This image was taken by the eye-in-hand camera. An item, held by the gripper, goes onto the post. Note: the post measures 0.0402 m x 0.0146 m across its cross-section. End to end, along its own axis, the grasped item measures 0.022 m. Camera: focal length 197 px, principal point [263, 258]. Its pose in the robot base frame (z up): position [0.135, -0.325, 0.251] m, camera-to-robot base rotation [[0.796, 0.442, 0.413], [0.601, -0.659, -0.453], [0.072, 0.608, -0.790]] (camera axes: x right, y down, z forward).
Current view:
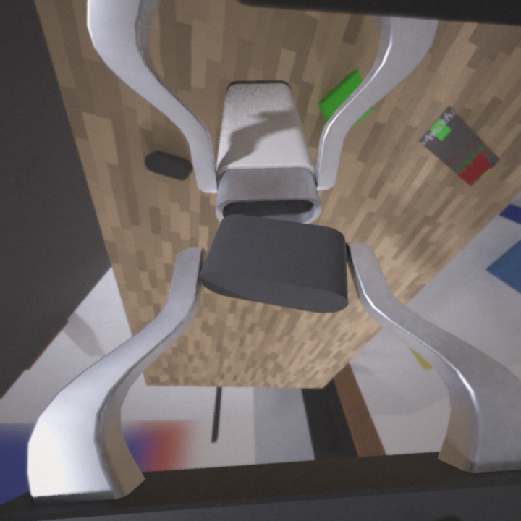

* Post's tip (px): [269, 213]
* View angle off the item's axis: 51.9°

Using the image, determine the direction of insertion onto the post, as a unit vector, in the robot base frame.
[-0.20, 0.30, -0.93]
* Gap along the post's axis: 11.5 mm

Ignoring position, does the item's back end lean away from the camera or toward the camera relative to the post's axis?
Toward

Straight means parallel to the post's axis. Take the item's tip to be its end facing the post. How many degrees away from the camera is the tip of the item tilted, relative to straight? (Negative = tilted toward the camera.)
1.9°
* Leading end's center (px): [280, 237]

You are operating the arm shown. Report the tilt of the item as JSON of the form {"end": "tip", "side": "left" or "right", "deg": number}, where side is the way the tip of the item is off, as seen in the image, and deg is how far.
{"end": "tip", "side": "right", "deg": 13.1}

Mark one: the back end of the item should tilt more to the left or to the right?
right

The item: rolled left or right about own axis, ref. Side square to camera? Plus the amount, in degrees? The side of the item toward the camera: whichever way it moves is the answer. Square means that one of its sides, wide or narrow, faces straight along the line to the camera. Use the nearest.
Left, 1.7°
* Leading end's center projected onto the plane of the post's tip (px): [277, 213]
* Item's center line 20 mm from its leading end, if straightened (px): [286, 290]

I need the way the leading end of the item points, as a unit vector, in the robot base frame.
[-0.01, 0.42, -0.91]

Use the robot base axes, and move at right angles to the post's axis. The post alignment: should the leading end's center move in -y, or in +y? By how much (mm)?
-y, 2.0 mm
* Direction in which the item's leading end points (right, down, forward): [0.18, -0.84, 0.52]
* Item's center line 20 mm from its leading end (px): [271, 289]
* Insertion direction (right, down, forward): [-0.05, -0.85, 0.52]

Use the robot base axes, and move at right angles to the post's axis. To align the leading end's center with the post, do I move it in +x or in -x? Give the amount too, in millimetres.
-x, 2.7 mm
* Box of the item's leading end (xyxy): [220, 213, 345, 257]

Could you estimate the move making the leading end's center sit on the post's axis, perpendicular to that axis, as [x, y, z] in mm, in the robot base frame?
[-2.7, -2.0, -0.1]
